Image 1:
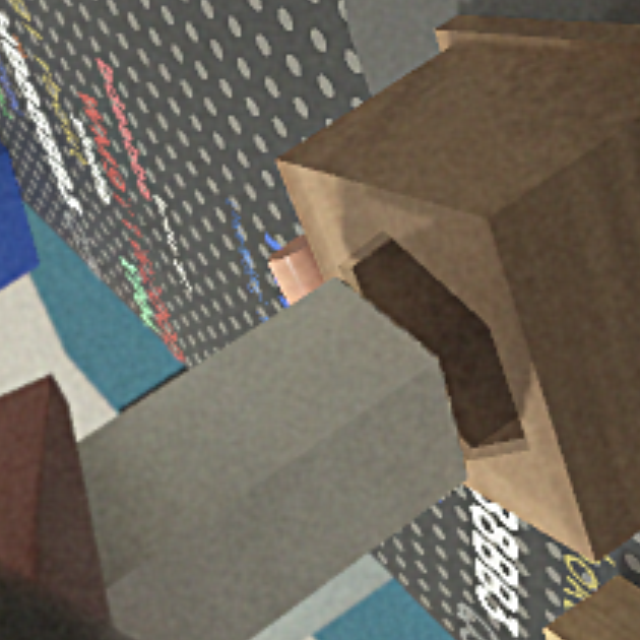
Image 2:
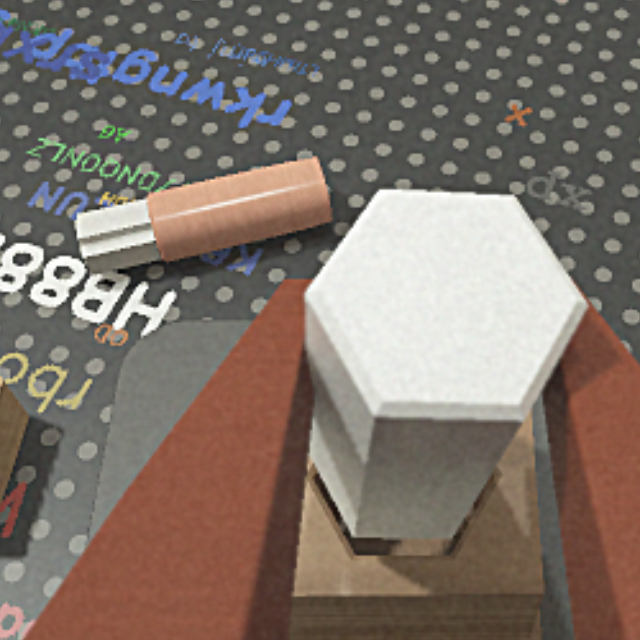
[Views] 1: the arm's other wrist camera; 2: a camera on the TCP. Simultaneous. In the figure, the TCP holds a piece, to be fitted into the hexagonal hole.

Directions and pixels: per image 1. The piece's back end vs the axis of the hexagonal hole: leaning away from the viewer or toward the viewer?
Toward
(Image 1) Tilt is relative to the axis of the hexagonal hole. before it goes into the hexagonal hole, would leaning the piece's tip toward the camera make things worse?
no
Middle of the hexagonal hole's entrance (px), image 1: (428, 352)
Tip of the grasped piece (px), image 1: (377, 387)
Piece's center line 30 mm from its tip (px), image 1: (157, 538)
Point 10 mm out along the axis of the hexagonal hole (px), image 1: (353, 402)
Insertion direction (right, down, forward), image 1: [0.83, -0.55, 0.12]
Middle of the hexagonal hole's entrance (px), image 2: (403, 474)
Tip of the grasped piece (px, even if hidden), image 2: (403, 457)
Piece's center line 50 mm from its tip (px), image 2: (439, 330)
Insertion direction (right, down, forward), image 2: [-0.01, 0.57, 0.82]
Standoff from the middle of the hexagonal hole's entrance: 6.9 mm
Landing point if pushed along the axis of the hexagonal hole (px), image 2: (403, 475)
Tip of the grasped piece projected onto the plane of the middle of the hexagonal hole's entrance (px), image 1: (429, 352)
